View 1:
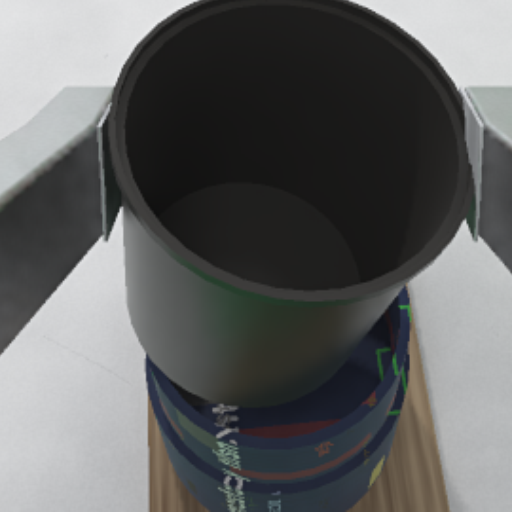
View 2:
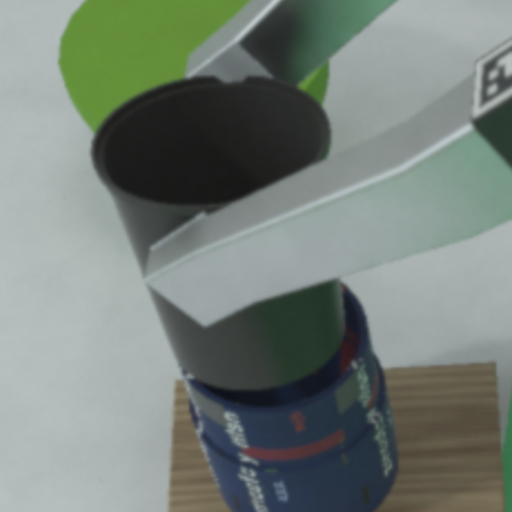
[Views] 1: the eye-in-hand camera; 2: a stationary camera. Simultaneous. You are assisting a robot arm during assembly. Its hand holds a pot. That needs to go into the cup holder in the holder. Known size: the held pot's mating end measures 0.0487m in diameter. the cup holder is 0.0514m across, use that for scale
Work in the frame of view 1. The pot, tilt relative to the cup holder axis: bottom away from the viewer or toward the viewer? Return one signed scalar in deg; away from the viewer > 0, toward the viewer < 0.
0
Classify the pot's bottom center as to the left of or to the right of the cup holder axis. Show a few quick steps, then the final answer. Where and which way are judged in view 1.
Bottom at (247, 285), cup holder at (276, 309)
Gap along the axis ≈ 7.9 mm
Pushed straight in, it lands at (248, 301)
Its miss has a component of 27.0 px to the left
Scale that way ≈ 4.81 px/mm
Offset = 27.0 / 4.81 = 5.6 mm
Answer: left
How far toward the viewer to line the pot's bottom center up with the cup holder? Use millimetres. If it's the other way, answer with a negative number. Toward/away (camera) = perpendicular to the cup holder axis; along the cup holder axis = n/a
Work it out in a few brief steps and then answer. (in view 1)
View 1: bottom at (247, 285), cup holder at (276, 309)
View 2: bottom at (258, 331), cup holder at (271, 335)
Let g be the gap along the axis, d the offset away from view 1's camera, and s the offset to the right in view 1
s ≈ -5.6 mm
In view 1 it looks 4.8 mm out along the axis: 0.39 g + 0.92 d + 0.03 s = 4.8
In view 2 it looks 1.8 mm out along the axis: 0.69 g + 0.18 d + 0.7 s = 1.8
Solving: g = 7.7 mm, d = 2.1 mm
Answer: 2.1
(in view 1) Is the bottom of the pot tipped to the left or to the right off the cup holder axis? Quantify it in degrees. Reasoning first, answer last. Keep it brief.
Bottom at (247, 285)
50 mm back along its center line: (289, 152)
If it were straight, that would be at (237, 154)
The difference has a component of 52.3 px to the right
At about 6.14 px/mm, that's 52.3 / 6.14 = 8.5 mm
Its top leans asin(8.5 / 50) = 10° that way, so its bottom points to the left
Answer: 10° left
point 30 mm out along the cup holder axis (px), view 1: (274, 242)
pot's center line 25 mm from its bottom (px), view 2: (239, 254)
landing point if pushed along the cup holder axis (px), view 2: (263, 351)
